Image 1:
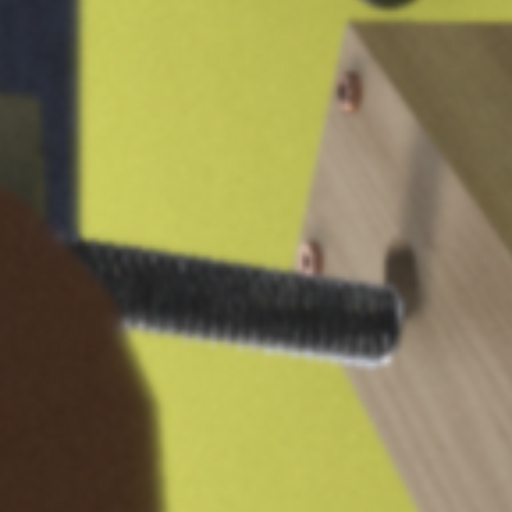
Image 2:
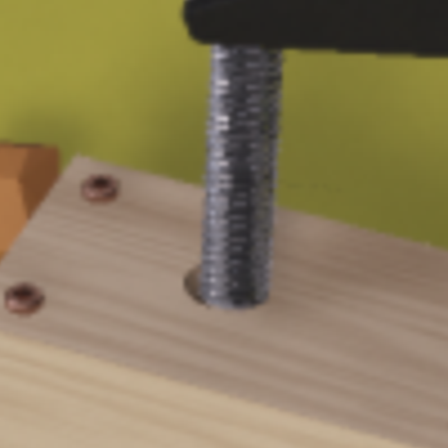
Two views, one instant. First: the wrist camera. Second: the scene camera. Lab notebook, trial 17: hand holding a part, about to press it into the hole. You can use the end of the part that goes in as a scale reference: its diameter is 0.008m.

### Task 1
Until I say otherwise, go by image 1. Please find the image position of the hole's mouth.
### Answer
(400, 278)

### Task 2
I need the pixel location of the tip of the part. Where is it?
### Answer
(387, 326)

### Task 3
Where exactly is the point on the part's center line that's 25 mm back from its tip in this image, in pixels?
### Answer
(145, 289)

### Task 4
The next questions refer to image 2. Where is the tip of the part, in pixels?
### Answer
(234, 295)

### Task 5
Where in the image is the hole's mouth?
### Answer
(220, 283)

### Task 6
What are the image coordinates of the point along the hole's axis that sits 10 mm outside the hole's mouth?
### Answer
(223, 214)

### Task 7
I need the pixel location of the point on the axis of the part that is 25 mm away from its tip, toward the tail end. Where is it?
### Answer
(245, 90)

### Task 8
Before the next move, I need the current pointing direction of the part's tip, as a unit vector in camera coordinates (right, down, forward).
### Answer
[0.04, 0.84, 0.54]

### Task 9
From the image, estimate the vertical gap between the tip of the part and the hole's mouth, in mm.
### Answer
2 mm

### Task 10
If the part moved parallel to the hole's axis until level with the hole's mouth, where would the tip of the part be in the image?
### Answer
(233, 308)

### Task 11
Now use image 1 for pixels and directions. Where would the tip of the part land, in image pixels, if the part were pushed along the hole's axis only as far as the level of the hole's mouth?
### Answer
(404, 324)

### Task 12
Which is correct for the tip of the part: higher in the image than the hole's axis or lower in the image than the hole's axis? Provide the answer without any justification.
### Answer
lower

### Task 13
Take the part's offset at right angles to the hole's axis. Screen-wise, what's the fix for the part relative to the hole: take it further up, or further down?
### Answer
Take it further up on the screen.

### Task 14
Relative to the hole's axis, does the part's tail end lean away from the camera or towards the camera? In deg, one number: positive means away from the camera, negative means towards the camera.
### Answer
-4

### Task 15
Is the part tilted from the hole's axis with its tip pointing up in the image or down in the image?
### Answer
down

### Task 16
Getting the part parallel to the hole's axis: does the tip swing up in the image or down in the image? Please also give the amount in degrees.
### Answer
up, 11 deg

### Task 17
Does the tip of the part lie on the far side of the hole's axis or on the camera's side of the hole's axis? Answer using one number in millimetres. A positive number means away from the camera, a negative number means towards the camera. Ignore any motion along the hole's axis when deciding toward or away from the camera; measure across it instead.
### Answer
0
